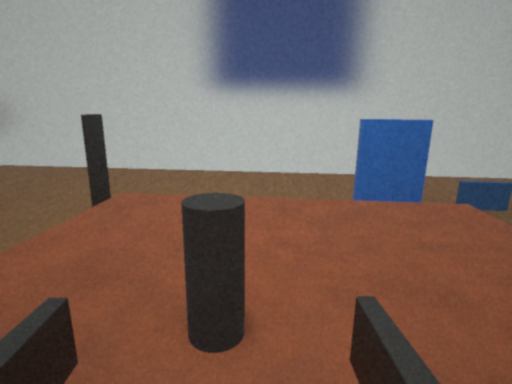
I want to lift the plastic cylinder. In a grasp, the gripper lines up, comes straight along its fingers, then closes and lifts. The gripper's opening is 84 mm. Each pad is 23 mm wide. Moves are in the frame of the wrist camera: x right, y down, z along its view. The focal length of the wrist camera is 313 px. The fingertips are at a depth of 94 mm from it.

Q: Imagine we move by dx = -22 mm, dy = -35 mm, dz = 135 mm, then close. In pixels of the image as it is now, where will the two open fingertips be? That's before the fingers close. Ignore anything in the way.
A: (151, 201) and (266, 201)

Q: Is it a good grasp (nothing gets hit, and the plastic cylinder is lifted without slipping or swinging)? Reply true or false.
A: true
